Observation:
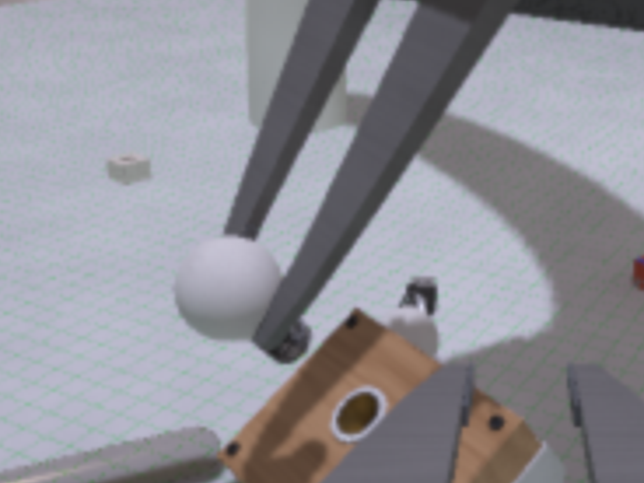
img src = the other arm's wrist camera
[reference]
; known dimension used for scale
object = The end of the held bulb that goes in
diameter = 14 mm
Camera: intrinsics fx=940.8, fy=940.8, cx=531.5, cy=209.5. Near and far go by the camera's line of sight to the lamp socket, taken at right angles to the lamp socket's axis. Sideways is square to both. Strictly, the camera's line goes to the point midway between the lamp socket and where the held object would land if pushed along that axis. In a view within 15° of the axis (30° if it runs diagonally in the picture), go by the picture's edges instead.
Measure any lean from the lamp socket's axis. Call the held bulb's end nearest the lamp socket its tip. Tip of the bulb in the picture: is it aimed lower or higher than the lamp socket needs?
higher
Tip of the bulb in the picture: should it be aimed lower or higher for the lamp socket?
lower
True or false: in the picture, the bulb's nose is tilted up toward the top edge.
True
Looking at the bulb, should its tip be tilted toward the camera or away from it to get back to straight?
toward
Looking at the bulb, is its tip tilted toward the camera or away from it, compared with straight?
away
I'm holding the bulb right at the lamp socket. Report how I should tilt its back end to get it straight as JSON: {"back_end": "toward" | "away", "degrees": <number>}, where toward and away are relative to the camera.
{"back_end": "away", "degrees": 4}
